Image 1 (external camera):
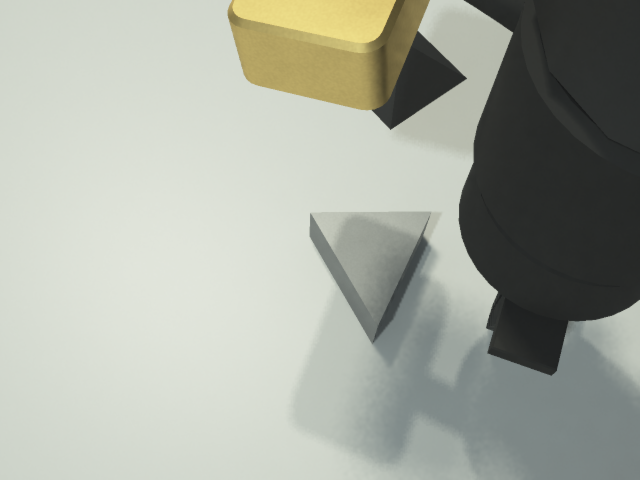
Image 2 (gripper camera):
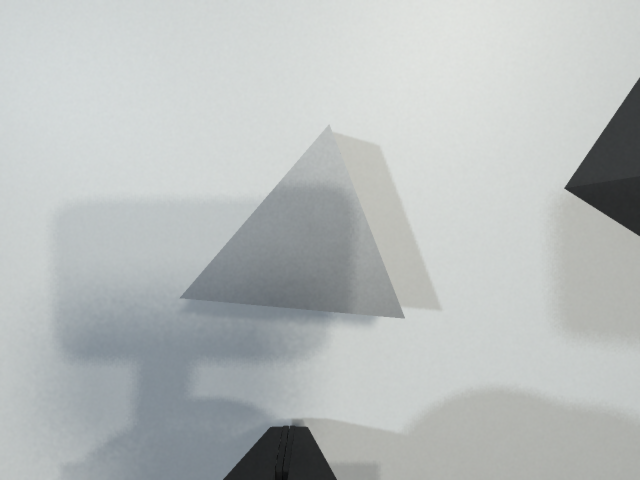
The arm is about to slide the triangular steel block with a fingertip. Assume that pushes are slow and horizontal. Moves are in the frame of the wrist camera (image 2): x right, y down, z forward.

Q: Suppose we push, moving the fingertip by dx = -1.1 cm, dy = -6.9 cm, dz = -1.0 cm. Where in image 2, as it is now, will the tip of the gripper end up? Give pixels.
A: [246, 189]

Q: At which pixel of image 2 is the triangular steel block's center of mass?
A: [306, 242]

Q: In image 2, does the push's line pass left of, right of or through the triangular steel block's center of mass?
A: Left of it

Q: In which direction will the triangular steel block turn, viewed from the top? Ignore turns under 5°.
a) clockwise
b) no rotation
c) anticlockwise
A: a

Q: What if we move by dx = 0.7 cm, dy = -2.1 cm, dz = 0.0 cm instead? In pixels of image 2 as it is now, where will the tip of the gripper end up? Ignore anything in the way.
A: [312, 360]
